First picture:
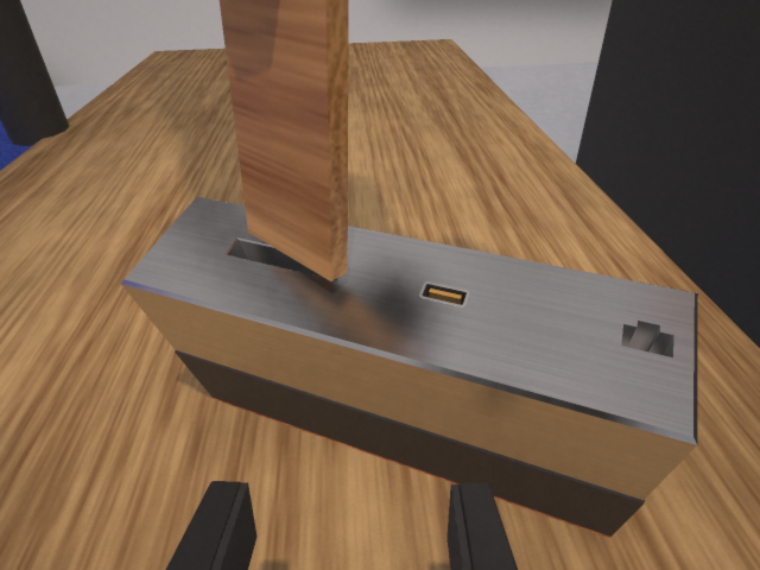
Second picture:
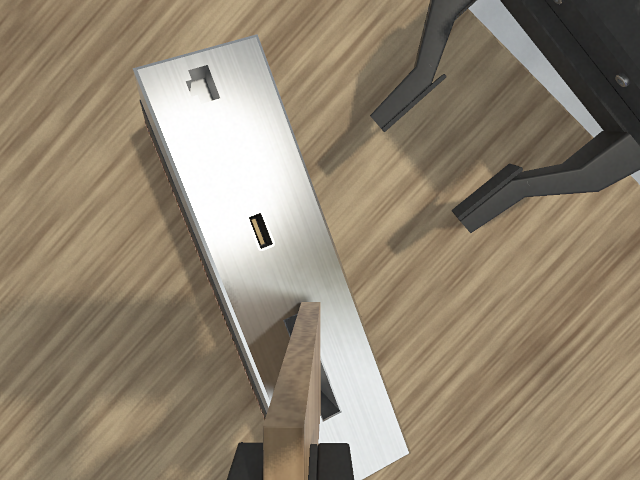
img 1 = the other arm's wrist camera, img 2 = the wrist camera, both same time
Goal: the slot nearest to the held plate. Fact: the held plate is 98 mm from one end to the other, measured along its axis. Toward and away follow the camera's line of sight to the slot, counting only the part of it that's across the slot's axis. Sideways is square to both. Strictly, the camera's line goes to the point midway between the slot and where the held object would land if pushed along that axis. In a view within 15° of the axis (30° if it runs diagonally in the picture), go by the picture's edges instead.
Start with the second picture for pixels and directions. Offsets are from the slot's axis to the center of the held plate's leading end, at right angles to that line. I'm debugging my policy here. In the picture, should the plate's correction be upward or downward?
Downward

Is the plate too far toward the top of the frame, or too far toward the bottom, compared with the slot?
Too far toward the top

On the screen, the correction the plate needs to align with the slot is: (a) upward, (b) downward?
(b) downward

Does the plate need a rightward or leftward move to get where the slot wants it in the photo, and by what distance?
Rightward, 2.0 mm

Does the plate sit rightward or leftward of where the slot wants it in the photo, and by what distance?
Leftward, 2.0 mm

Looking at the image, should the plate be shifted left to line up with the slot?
No

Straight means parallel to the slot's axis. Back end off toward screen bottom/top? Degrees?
Toward screen bottom, 4°

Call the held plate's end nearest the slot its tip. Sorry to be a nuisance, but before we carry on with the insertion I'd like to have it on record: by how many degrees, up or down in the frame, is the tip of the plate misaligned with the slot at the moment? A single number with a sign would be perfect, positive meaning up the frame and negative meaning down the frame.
+4°

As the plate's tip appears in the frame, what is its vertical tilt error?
Tip tilted up

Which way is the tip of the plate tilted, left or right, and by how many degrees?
Right, 18 degrees

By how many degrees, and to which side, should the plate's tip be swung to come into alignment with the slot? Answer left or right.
18 degrees, left

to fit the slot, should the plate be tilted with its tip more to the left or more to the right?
left

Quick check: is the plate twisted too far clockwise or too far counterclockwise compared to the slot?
clockwise

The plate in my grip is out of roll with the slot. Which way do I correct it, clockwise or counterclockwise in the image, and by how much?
Counterclockwise, by 20°.

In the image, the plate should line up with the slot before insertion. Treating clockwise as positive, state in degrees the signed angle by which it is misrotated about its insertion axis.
+20°
